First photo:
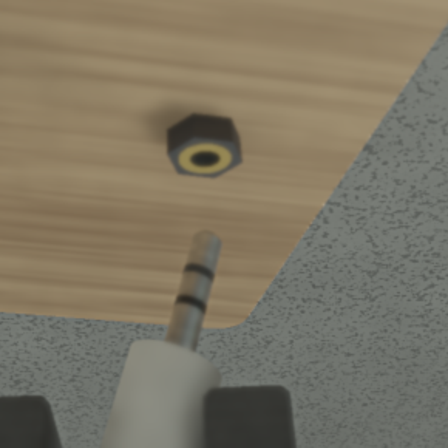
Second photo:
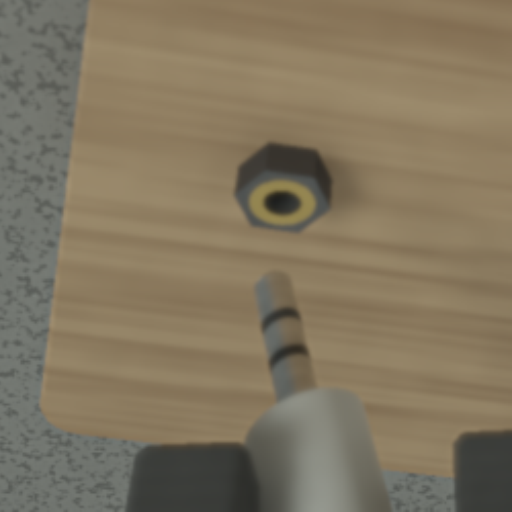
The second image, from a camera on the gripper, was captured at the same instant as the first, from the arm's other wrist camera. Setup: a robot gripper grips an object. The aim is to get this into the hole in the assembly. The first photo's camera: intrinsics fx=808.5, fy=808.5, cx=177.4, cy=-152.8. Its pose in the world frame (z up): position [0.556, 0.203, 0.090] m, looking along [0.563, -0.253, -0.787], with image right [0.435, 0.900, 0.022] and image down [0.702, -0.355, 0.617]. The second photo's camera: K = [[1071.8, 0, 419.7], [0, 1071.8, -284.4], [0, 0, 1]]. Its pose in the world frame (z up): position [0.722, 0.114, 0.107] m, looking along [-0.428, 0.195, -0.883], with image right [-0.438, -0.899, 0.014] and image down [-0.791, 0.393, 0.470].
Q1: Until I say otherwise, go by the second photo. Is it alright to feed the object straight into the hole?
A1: No. Tilt the object's rear end 17 degrees left and 3 degrees away from the camera, pivoting on its tip. Move the object 1.2 mm away from the camera. Then guide it straight in.
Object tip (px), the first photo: (208, 235)
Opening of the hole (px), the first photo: (205, 158)
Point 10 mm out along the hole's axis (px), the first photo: (209, 237)
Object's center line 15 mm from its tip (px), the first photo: (172, 373)
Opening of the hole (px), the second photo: (282, 202)
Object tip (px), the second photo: (271, 280)
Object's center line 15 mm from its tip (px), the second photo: (307, 442)
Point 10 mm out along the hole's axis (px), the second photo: (271, 296)
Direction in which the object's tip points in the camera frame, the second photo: [-0.31, -0.43, 0.85]
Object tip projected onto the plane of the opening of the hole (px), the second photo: (281, 194)
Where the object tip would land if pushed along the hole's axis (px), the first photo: (205, 163)

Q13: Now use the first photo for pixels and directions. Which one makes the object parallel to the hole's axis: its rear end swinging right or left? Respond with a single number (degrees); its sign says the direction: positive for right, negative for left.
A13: +18

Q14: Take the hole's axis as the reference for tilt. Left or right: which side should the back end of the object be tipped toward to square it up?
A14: Right

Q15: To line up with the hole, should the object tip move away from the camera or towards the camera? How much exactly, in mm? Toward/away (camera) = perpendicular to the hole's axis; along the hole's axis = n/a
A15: Towards, 1.2 mm

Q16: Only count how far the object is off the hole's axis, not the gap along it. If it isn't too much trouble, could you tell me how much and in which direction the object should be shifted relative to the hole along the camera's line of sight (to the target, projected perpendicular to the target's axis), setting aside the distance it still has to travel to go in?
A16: 1.2 mm toward the camera
